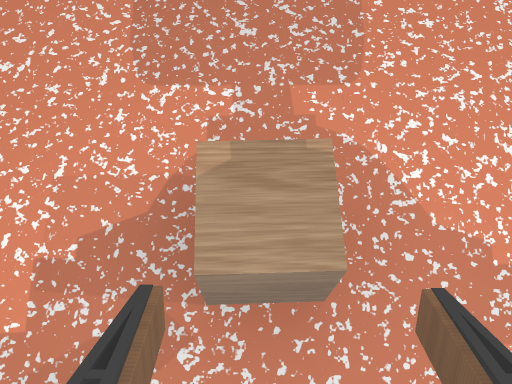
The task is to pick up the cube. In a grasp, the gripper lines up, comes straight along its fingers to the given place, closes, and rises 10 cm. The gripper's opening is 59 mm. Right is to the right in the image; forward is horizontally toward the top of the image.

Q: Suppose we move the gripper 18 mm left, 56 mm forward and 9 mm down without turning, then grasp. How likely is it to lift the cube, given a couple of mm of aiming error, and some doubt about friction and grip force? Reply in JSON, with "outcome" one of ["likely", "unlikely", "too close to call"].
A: {"outcome": "unlikely"}

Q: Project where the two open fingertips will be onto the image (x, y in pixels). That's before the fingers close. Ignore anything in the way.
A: [124, 123] and [321, 126]
